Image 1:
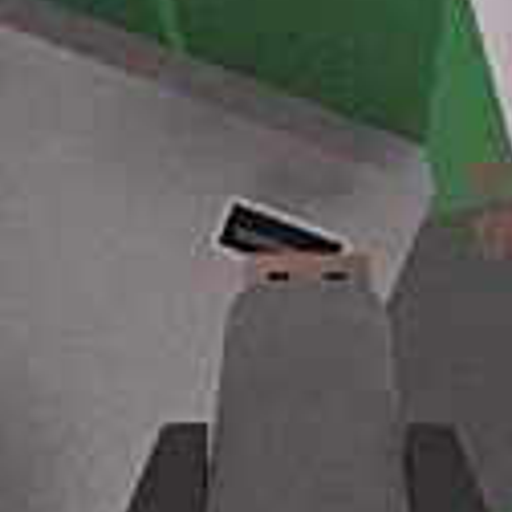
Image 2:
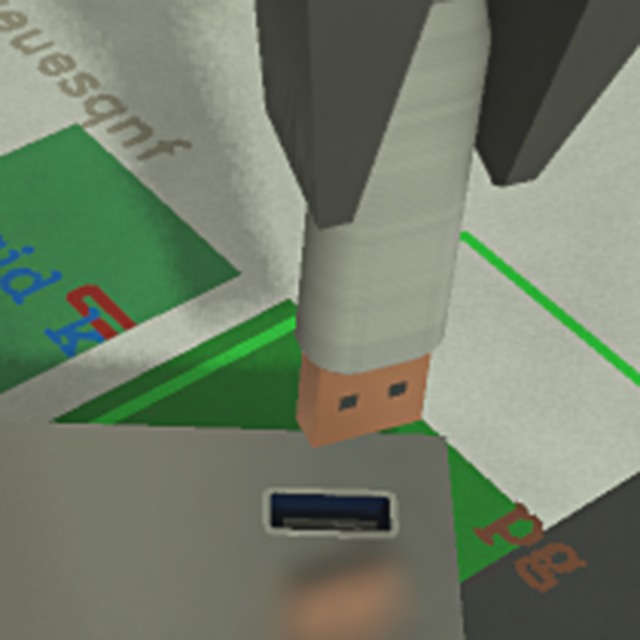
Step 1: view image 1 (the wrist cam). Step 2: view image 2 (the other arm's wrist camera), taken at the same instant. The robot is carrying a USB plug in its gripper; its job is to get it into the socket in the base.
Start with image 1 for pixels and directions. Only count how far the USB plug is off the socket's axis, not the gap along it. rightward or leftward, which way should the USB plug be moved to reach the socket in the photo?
leftward
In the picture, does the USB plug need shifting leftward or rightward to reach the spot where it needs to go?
It needs shifting leftward.
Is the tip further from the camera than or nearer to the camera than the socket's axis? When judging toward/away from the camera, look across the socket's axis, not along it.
Nearer
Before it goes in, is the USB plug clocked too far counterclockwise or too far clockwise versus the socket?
counterclockwise
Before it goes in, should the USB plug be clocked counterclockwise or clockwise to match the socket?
clockwise
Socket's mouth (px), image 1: [280, 243]
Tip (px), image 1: [307, 274]
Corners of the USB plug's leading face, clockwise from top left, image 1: [245, 252], [369, 252], [369, 296], [245, 296]
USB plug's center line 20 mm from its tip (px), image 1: [307, 369]
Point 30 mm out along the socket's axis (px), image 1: [274, 379]
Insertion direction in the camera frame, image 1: [0.00, -0.14, 0.99]
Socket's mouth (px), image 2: [330, 512]
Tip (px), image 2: [358, 419]
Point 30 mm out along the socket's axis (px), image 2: [354, 302]
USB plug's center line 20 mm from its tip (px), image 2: [376, 273]
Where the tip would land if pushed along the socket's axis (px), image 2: [349, 495]
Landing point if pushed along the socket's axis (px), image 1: [307, 229]
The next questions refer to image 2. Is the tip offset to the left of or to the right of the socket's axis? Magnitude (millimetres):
2 mm right
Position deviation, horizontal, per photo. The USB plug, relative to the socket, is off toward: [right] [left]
Right
